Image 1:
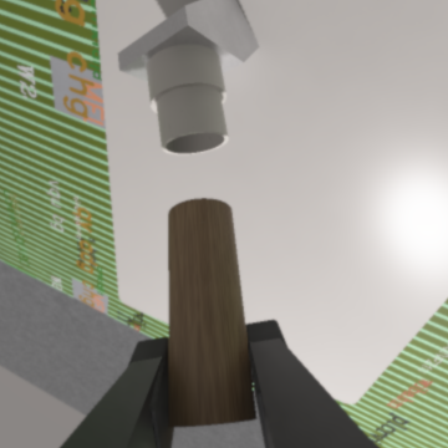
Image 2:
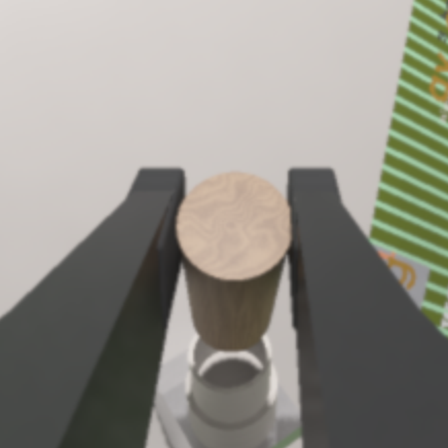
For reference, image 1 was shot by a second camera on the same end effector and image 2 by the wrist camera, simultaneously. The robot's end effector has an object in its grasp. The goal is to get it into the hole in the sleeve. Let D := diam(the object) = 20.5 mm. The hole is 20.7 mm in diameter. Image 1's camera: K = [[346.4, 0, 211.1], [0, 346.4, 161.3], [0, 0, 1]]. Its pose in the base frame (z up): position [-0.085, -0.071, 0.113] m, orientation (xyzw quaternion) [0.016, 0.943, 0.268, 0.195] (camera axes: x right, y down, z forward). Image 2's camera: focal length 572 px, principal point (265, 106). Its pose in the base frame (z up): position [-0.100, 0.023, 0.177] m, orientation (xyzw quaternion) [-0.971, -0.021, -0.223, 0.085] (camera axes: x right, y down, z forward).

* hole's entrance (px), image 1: (195, 144)
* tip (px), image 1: (200, 213)
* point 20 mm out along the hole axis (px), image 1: (203, 200)
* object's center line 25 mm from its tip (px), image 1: (205, 294)
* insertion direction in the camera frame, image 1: [-0.15, -0.95, 0.27]
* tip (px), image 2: (231, 309)
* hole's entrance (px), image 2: (229, 352)
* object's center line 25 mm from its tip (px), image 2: (233, 276)
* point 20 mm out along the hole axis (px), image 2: (226, 309)
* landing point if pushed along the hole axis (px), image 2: (234, 363)
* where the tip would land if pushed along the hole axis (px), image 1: (189, 141)

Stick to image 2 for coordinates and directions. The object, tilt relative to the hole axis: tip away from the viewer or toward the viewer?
away

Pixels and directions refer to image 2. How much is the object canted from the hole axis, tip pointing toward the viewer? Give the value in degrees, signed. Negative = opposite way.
-20

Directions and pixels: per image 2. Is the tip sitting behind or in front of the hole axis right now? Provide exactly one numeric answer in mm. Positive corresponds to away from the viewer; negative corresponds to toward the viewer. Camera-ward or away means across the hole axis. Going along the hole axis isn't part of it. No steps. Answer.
-3.6

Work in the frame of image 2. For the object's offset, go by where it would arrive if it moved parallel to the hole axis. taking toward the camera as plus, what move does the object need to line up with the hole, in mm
-3.6 mm

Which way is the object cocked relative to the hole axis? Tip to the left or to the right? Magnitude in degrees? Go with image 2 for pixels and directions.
1° left

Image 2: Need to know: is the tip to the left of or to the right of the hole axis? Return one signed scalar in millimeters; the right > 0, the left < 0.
1.2

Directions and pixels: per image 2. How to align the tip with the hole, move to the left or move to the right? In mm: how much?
1.2 mm left

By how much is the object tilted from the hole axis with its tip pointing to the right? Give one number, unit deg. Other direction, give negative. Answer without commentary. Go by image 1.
4
